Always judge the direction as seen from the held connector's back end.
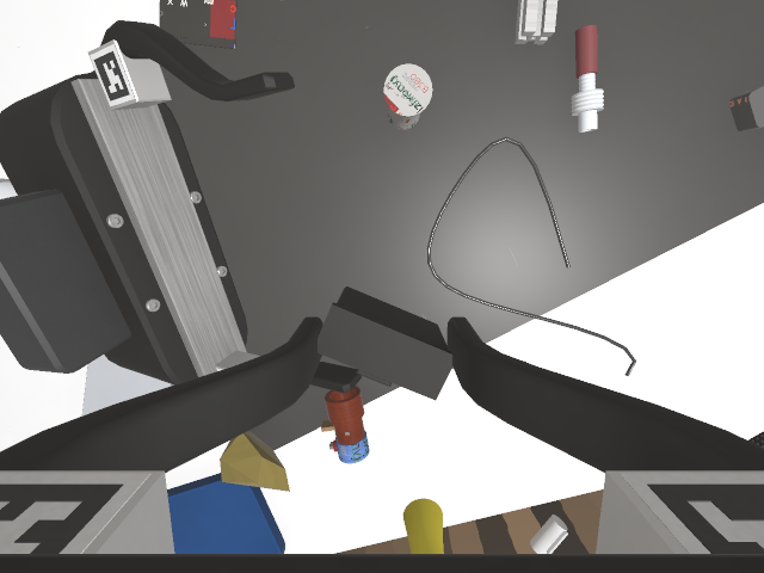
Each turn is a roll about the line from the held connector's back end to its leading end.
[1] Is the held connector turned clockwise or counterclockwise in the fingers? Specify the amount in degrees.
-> 23.4 degrees clockwise

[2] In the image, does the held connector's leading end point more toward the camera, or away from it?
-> away
